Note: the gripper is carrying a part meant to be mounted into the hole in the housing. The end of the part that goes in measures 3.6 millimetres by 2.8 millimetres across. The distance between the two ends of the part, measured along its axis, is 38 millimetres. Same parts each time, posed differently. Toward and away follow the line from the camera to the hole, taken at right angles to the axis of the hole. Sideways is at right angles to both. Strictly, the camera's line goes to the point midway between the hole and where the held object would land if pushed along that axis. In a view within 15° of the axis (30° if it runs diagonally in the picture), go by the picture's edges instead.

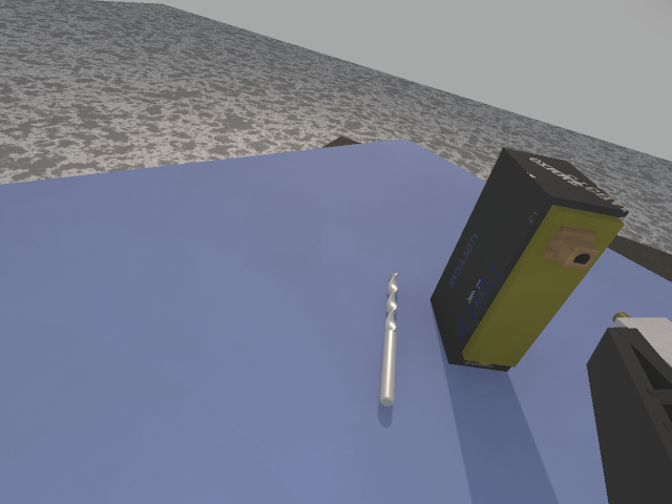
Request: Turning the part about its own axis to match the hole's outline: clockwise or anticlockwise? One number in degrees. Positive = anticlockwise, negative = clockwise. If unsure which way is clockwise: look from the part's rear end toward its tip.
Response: -13.0
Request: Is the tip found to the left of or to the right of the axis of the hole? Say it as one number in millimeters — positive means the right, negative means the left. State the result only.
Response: -2
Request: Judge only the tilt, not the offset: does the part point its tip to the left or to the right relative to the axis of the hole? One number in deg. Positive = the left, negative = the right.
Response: 7.5

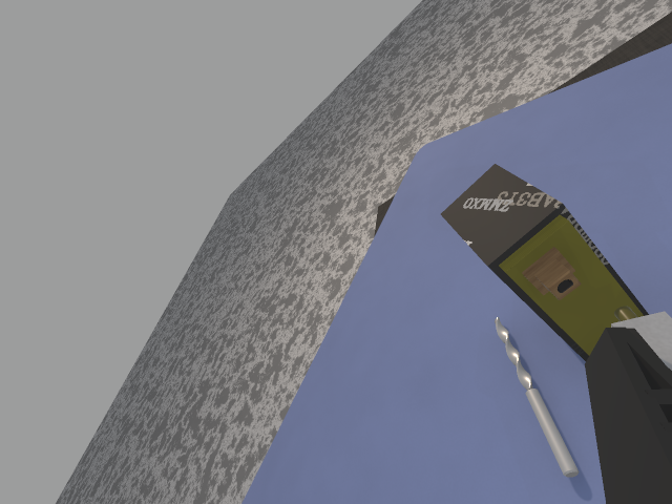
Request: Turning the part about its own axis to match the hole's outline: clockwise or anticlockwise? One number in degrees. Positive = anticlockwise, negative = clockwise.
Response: 24.6
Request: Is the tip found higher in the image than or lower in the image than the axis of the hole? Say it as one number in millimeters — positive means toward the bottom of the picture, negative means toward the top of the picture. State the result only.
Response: -4
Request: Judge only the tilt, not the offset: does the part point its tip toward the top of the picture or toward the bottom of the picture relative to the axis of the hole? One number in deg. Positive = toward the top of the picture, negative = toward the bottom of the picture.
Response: 9.9

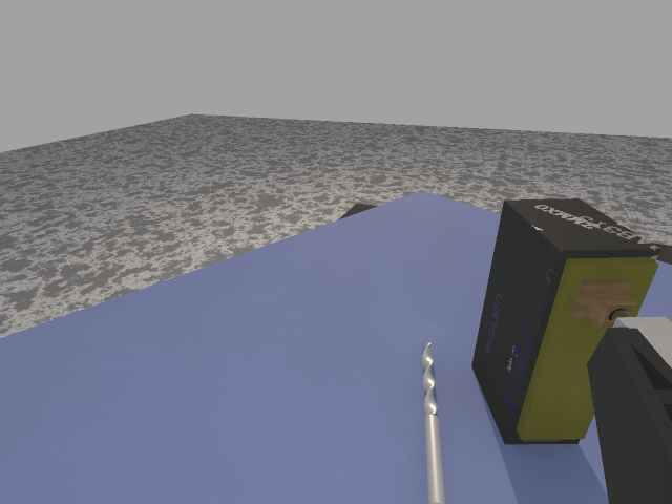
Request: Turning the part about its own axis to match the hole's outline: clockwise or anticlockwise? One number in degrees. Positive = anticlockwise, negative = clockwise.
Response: 0.0
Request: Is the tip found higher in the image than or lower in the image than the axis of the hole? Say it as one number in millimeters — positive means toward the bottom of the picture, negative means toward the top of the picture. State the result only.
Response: 0
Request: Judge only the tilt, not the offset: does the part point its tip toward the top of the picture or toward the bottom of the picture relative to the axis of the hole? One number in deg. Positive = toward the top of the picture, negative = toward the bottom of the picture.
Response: -0.2

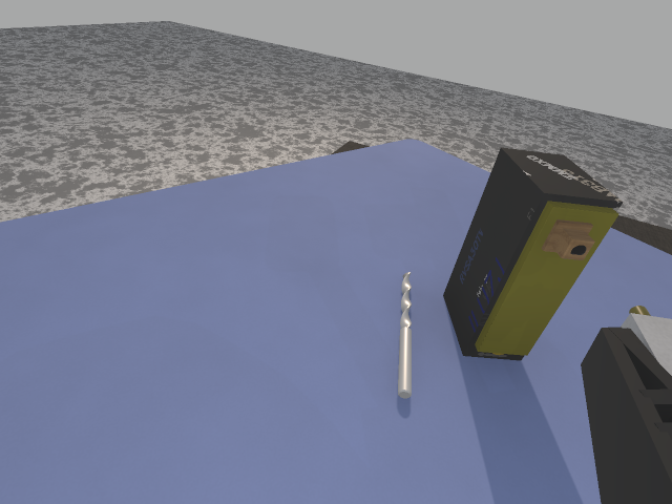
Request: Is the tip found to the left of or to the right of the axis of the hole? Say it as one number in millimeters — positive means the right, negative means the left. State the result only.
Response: 1
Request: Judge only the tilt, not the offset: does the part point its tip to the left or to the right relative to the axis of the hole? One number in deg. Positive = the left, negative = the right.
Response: -8.7

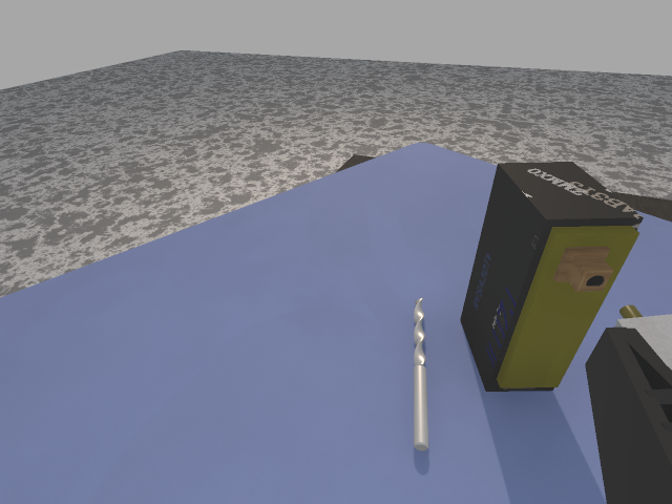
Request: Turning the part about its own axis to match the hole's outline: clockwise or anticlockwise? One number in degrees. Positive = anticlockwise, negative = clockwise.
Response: -12.0
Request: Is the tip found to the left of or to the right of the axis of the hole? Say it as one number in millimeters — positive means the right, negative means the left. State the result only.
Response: 1
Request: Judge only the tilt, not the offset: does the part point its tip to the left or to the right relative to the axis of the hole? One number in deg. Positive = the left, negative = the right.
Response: -4.7

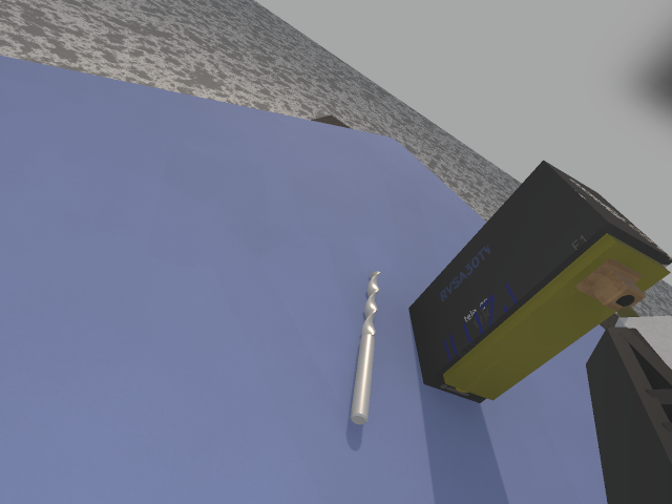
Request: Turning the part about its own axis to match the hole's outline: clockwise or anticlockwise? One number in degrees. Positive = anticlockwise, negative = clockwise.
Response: -34.2
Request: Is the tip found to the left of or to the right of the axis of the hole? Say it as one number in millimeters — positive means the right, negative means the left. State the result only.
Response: -1
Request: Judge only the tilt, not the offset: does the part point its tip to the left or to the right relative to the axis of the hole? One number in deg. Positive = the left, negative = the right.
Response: -0.8
